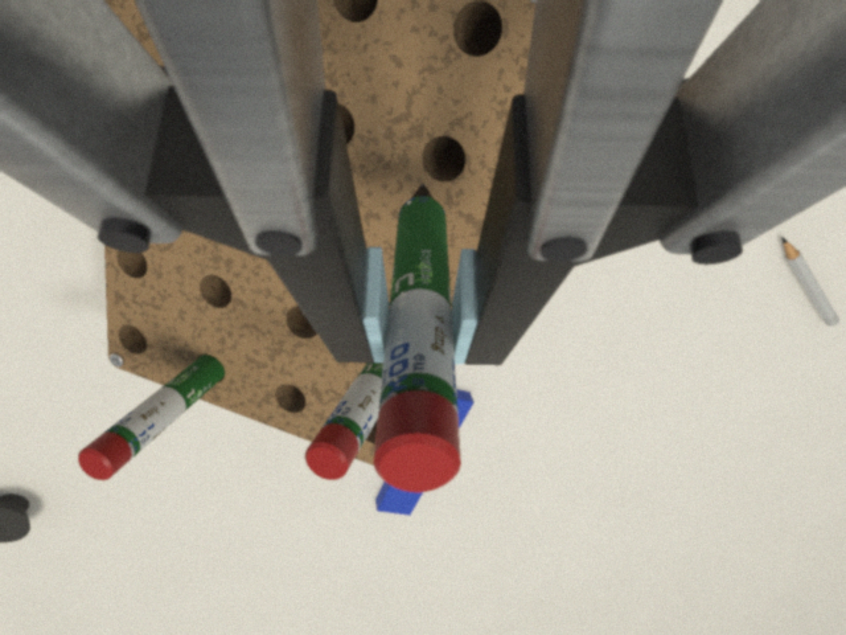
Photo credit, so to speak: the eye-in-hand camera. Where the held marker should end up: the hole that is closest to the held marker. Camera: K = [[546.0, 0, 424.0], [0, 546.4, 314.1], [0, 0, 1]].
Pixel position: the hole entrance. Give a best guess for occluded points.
(443, 159)

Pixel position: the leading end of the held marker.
(422, 185)

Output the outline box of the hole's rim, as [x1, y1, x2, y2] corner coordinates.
[422, 135, 465, 181]

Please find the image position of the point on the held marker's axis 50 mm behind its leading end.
(421, 269)

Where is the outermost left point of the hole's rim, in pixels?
(422, 158)

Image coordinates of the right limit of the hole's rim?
(466, 160)

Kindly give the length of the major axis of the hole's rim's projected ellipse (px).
46 px

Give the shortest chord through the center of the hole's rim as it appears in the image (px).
44 px

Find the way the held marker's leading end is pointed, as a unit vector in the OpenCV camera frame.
[0.01, -0.58, 0.81]

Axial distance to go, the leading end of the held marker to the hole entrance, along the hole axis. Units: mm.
Unclear when looking along the axis: about 7 to 26 mm. A look from the side would settle it.

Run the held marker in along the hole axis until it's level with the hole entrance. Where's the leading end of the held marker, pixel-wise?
(430, 178)

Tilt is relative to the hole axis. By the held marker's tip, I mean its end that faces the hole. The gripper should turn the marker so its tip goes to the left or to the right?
So the tip goes to the right.

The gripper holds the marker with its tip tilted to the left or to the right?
The tip is tilted to the left.

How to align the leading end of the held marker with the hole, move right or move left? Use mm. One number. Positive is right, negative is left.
+4.1

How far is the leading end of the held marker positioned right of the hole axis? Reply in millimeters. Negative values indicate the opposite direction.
-4.1

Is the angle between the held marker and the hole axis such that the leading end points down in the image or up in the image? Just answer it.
up

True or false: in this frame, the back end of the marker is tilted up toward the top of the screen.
False

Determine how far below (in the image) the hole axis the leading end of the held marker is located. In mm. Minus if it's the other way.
+6.2

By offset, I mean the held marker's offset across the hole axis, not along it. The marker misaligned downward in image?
Yes
